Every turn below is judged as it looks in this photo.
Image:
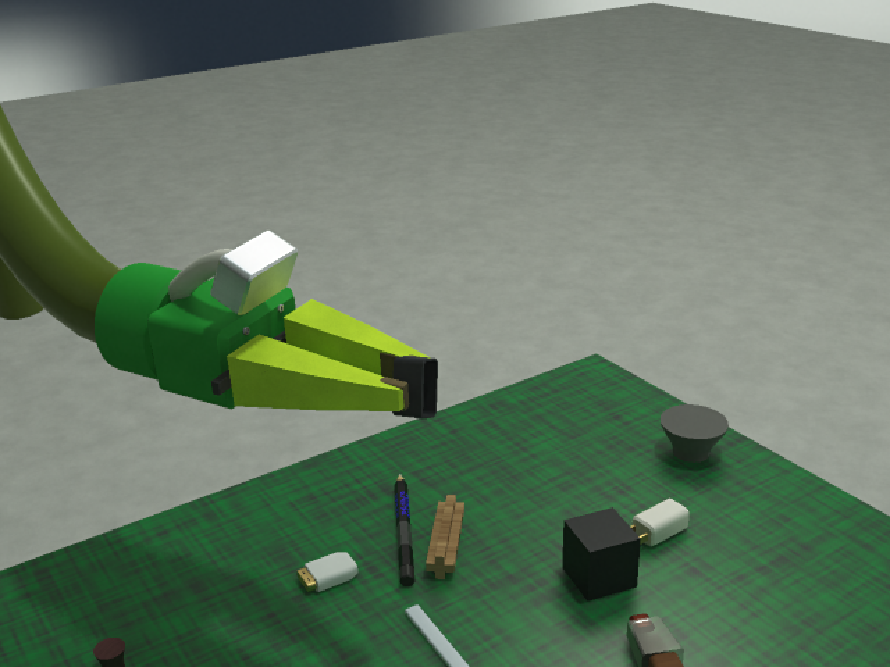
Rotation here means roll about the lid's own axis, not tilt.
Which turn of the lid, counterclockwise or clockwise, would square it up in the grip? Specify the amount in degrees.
counterclockwise, 23.1°
